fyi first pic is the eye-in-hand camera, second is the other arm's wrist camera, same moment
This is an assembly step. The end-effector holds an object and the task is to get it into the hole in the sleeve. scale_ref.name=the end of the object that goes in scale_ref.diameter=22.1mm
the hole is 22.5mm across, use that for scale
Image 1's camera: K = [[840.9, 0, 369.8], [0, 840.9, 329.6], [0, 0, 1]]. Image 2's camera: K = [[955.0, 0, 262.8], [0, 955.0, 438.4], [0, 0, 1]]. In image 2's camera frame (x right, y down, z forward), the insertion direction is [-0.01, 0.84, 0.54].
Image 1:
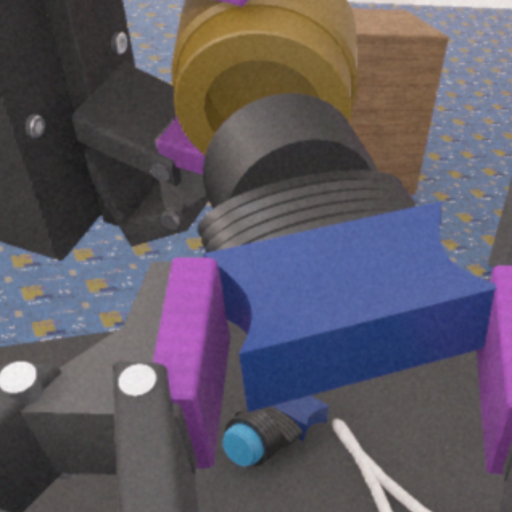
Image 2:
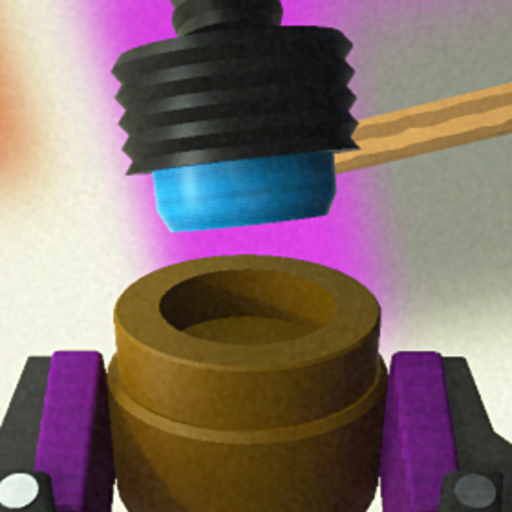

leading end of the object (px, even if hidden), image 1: [271, 145]
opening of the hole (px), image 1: [263, 111]
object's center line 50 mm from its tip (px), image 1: [363, 325]
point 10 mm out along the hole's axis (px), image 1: [261, 144]
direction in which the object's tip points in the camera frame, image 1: [-0.35, -0.67, 0.66]
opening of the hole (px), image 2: [247, 304]
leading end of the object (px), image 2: [249, 222]
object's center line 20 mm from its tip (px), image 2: [230, 48]
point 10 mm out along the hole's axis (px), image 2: [247, 228]
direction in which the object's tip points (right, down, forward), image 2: [0.10, 0.96, 0.25]
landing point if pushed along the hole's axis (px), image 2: [249, 298]
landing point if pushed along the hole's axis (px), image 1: [273, 112]

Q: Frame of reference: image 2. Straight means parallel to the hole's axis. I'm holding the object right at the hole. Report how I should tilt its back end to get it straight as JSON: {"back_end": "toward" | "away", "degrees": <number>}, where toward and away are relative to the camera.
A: {"back_end": "toward", "degrees": 18}

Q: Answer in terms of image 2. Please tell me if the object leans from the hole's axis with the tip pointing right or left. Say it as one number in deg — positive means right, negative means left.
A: 6

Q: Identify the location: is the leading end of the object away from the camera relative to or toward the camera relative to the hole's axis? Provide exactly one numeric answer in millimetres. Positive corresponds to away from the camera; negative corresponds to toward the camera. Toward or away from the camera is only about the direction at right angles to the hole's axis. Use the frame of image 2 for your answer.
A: 1.8

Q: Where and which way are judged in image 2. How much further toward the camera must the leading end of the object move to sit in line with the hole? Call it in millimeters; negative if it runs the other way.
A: 1.8

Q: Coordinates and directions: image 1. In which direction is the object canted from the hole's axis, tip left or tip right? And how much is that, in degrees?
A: left, 17 degrees

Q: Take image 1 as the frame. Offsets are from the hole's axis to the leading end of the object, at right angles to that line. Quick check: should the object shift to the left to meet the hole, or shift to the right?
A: It should shift to the left.
